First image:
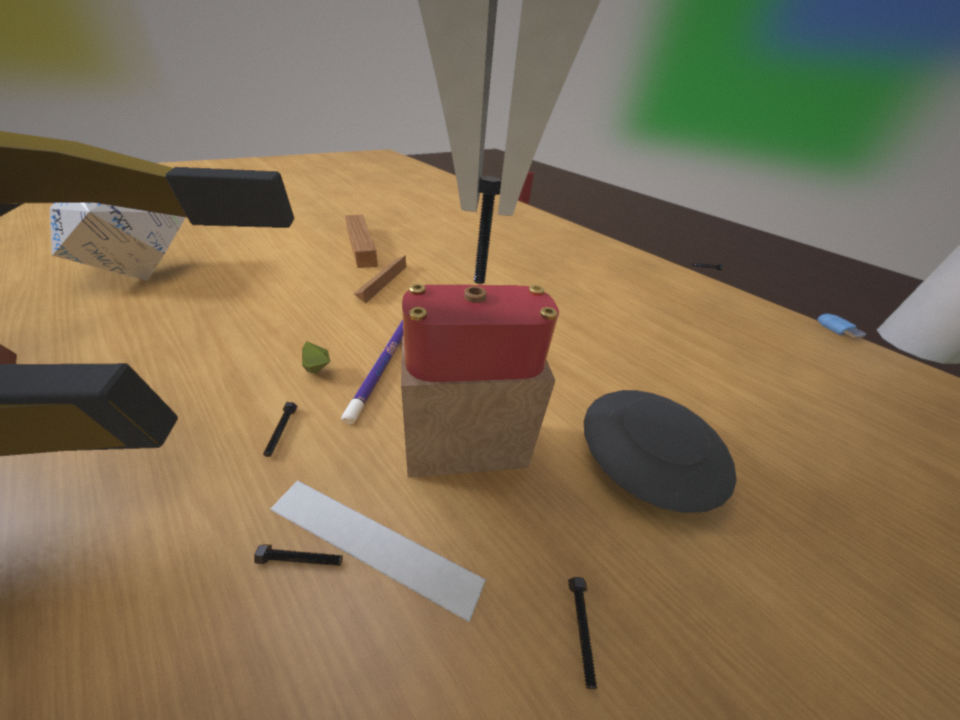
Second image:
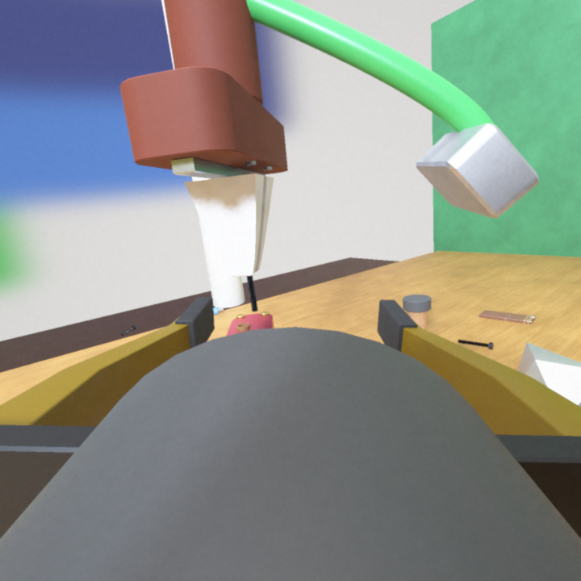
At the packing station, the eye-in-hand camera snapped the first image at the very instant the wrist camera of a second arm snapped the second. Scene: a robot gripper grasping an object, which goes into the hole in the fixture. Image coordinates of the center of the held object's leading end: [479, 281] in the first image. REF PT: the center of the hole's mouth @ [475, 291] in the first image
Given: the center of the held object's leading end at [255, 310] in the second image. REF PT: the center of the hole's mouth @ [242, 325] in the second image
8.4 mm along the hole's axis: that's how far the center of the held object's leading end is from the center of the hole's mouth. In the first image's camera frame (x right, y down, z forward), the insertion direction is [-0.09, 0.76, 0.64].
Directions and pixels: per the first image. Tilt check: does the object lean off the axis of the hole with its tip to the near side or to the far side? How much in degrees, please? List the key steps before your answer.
If it were straight, the object would be seen about 62° from end-on
It's seen about 64° from end-on
Its tail end leans 64 - 62 = 2° to the far side, so its tip points to the near side
=> Near side, 2°
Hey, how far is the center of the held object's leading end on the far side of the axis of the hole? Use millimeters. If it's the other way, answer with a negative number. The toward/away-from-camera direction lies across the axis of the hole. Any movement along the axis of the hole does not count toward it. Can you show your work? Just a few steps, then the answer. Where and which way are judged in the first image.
The first image: tip at [479, 281], hole at [475, 291]
The second image: tip at [255, 310], hole at [242, 325]
Let g be the gap along the axis, d the offset away from the first image's camera, and s the offset to the right in the first image
s ≈ 0.9 mm
In the first image it looks 3.1 mm out along the axis: 0.87 g + 0.49 d = 3.1
In the second image it looks 8.6 mm across the axis (right is positive): -0.95 d + 0.32 s = 8.6
Solving: g = 8.5 mm, d = -8.7 mm
=> -8.7
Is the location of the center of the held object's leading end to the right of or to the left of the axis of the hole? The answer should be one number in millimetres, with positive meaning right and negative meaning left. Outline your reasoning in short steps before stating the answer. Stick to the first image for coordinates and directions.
Tip at [479, 281], hole at [475, 291]
Gap along the axis ≈ 8.4 mm
Pushed straight in, it lands at [477, 303]
Its miss has a component of 2.6 px right
Scale that way ≈ 2.78 px/mm
Offset = 2.6 / 2.78 = 0.9 mm
=> +0.9
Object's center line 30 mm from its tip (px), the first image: [489, 185]
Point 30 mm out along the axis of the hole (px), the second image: [235, 277]
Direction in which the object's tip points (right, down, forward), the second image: [0.13, 0.97, 0.22]
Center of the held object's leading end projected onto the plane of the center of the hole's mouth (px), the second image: [256, 324]
